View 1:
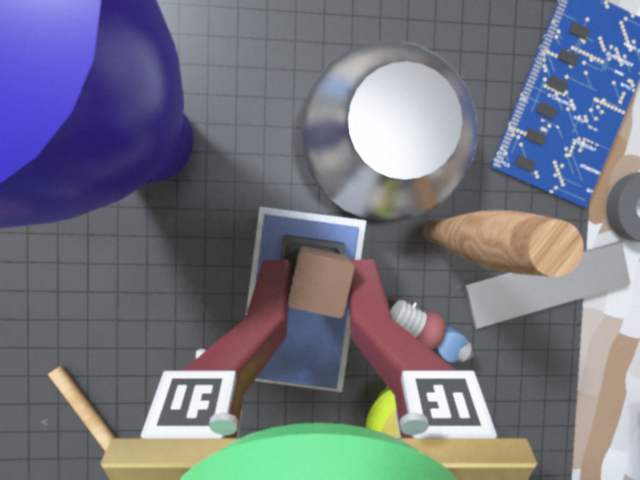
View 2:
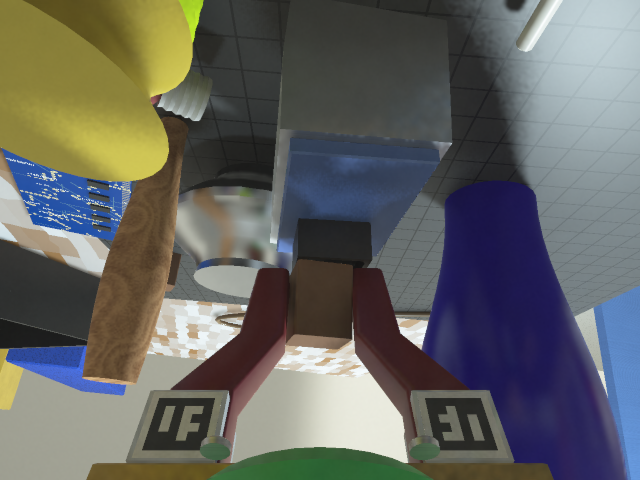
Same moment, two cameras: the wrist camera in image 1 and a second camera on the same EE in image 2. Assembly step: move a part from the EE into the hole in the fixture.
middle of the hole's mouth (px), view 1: (310, 271)
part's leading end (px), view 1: (318, 274)
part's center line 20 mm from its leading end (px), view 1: (321, 284)
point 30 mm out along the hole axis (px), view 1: (307, 286)
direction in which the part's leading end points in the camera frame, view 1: [-0.04, -0.05, 1.00]
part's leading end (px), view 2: (320, 271)
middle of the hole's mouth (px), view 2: (329, 270)
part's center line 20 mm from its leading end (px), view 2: (317, 334)
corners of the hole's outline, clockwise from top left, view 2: (302, 258), (366, 261), (353, 281), (296, 278)
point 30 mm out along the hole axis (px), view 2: (330, 368)
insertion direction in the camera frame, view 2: [0.00, -0.92, 0.40]
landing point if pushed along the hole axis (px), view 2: (320, 269)
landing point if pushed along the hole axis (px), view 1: (318, 274)
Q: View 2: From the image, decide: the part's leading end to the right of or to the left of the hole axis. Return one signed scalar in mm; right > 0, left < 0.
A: -3.0
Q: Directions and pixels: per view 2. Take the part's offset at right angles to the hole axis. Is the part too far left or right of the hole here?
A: left
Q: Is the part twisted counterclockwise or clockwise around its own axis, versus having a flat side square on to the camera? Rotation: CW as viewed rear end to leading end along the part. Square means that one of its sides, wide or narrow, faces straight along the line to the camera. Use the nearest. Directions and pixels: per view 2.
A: clockwise
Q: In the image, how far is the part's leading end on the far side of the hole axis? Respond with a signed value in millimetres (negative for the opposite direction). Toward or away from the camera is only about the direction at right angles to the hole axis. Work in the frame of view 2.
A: -0.9
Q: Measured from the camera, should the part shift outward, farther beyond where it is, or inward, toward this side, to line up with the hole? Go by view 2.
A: Outward
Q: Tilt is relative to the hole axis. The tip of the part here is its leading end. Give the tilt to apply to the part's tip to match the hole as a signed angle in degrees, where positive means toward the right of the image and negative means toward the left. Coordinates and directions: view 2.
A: -2°
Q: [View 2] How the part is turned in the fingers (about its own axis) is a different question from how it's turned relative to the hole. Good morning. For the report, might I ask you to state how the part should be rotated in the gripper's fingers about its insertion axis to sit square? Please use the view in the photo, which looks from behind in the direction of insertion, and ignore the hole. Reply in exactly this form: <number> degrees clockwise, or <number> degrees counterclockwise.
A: 13 degrees counterclockwise
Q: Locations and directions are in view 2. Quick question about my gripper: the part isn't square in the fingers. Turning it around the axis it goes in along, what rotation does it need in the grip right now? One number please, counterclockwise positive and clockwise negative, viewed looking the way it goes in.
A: 13°
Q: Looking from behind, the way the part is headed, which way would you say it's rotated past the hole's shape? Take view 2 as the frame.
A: Clockwise.
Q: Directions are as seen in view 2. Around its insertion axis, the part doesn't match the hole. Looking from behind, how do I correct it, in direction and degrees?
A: Counter-clockwise by 5°
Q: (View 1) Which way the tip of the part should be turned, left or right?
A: It should be turned to the right.
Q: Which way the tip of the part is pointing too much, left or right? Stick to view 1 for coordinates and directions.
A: It points too much to the left.
